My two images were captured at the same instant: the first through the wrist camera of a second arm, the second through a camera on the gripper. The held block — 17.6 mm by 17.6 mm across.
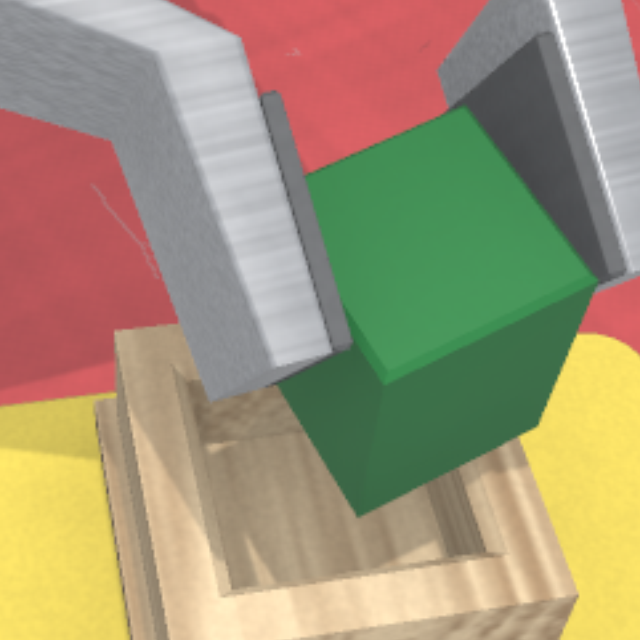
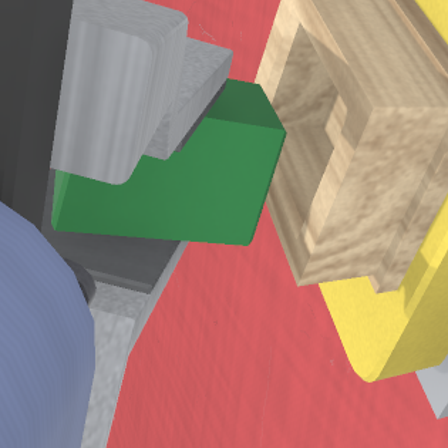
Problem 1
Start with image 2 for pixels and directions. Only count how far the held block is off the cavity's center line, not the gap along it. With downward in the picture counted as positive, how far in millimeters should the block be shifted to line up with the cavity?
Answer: -6 mm
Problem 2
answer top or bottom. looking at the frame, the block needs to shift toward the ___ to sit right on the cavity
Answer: top
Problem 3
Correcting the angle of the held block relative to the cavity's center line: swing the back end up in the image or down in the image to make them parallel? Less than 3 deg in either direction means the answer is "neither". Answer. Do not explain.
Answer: Down
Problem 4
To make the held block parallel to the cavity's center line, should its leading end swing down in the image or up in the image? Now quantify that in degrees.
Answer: 10 deg up
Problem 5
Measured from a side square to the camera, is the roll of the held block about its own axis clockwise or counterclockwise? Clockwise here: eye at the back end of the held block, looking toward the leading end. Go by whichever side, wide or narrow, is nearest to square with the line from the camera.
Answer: Clockwise
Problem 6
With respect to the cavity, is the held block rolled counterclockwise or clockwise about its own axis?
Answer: Counterclockwise
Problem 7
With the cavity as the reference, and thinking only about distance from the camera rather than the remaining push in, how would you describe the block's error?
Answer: Further from the camera than the target
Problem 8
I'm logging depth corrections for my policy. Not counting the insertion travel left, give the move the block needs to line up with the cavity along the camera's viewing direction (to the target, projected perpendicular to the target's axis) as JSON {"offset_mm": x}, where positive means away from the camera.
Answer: {"offset_mm": -2}
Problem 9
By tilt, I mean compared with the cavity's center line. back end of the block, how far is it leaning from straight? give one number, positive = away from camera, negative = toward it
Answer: +5°
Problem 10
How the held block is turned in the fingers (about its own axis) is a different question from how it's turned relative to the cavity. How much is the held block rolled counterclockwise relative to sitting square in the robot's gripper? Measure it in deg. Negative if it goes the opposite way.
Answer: 8
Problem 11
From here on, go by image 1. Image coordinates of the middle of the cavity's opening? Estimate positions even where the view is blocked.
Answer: [332, 454]
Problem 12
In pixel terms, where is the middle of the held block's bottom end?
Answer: [394, 391]
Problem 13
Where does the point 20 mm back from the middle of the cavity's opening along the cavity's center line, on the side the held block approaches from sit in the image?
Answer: [356, 304]
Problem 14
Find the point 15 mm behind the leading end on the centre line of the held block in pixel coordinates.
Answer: [412, 304]
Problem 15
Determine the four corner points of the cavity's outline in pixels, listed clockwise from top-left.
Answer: [187, 372], [420, 343], [489, 544], [232, 582]
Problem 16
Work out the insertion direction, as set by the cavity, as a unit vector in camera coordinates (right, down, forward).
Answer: [-0.05, 0.64, 0.77]
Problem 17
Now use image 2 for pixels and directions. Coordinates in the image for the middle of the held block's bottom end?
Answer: [258, 161]
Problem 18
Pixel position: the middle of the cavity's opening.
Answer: [294, 121]
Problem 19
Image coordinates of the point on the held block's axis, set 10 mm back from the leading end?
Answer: [188, 151]
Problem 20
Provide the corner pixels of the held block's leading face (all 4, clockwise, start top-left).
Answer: [263, 89], [287, 133], [252, 240], [233, 185]
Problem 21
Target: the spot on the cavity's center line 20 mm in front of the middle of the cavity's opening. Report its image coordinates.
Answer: [153, 122]
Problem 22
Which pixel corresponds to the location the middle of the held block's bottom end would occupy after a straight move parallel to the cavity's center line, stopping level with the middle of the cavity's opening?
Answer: [289, 159]
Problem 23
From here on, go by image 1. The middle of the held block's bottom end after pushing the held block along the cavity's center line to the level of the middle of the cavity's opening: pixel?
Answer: [387, 424]
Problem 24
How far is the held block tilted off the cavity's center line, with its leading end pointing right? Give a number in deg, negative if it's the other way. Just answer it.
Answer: 0
